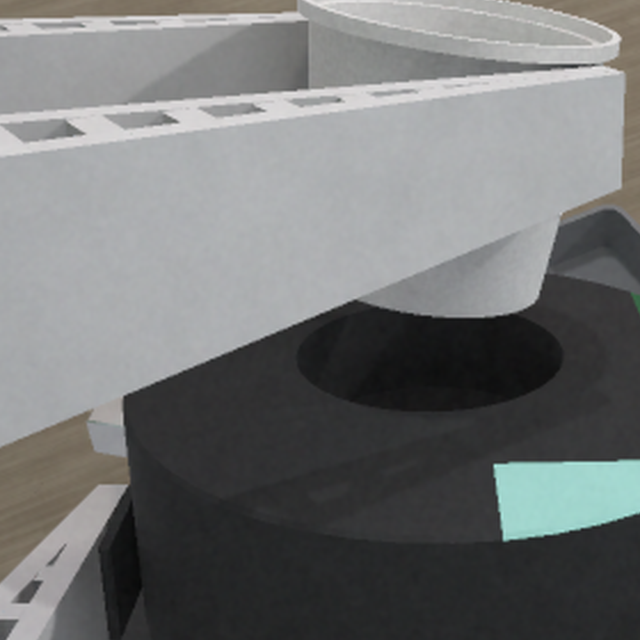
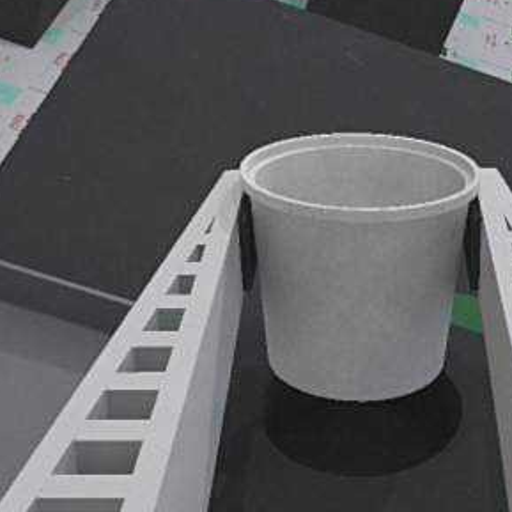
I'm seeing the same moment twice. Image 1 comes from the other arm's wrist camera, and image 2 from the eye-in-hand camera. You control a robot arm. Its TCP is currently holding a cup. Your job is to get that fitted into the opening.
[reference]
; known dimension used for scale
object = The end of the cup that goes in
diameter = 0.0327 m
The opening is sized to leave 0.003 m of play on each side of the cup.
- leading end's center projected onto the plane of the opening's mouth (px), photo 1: (426, 351)
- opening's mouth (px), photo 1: (430, 352)
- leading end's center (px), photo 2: (355, 354)
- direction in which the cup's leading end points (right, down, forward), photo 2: [-0.02, 0.97, 0.24]
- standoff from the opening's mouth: 11.7 mm
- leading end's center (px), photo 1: (425, 275)
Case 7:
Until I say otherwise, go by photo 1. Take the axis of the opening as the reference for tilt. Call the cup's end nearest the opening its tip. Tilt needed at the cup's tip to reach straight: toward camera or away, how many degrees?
Away, 2°
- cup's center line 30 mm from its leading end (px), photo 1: (453, 64)
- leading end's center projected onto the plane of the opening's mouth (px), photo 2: (357, 405)
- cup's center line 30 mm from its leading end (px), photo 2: (359, 203)
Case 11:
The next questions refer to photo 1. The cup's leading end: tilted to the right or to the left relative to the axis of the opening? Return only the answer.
left
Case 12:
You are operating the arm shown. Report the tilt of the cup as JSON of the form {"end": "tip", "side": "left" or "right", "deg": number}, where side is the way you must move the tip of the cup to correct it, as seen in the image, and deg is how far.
{"end": "tip", "side": "right", "deg": 8}
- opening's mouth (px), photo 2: (360, 404)
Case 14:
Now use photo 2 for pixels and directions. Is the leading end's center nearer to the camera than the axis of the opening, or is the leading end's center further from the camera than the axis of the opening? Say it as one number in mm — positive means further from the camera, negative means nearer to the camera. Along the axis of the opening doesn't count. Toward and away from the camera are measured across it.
-0.2
